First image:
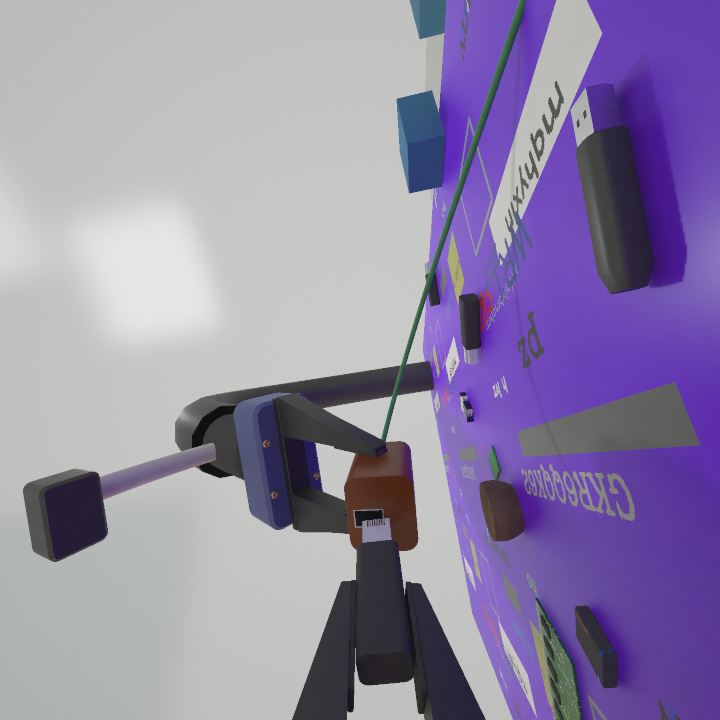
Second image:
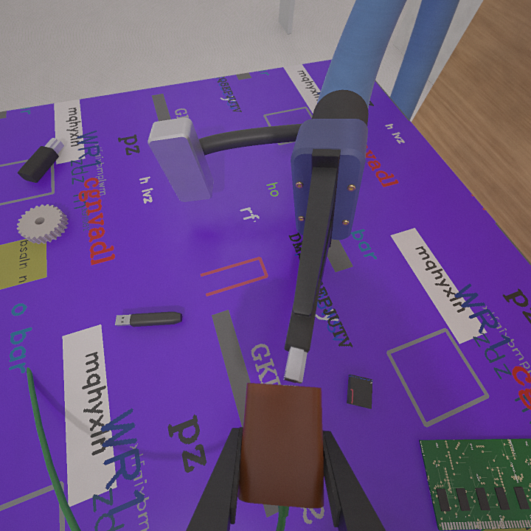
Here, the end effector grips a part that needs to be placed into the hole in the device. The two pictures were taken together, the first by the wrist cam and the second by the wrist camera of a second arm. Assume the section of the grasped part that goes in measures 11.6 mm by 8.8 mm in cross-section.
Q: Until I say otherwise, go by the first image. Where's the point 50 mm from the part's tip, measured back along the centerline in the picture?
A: [383, 647]

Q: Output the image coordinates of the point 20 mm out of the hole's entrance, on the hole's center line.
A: [364, 547]

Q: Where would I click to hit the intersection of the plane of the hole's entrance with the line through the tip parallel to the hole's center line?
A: [377, 522]

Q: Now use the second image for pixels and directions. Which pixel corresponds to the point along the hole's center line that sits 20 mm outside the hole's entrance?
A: [287, 342]

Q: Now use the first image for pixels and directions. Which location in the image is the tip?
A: [376, 525]

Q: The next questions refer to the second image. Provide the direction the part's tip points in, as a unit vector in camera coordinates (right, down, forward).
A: [-0.24, 0.85, -0.47]

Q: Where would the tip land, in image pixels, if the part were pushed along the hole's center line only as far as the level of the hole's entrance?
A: [290, 385]

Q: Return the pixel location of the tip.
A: [290, 380]

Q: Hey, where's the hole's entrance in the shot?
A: [286, 385]

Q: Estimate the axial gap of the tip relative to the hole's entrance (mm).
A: 2 mm

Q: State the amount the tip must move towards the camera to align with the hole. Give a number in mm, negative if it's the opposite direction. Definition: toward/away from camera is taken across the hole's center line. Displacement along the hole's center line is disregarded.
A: 3

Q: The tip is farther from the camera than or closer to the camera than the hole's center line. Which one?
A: farther

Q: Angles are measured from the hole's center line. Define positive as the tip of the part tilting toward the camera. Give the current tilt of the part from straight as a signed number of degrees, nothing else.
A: 6

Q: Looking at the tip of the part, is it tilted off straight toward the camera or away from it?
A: Toward

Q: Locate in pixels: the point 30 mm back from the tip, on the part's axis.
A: [301, 323]

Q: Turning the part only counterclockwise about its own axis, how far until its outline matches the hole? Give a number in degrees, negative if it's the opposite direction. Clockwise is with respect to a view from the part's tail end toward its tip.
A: -1

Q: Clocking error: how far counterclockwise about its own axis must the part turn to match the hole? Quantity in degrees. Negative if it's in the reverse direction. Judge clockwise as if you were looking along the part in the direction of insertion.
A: -1

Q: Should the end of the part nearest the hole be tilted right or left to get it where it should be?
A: right

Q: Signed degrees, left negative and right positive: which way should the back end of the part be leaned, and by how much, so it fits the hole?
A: -10°

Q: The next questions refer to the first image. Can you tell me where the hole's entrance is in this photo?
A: [369, 518]
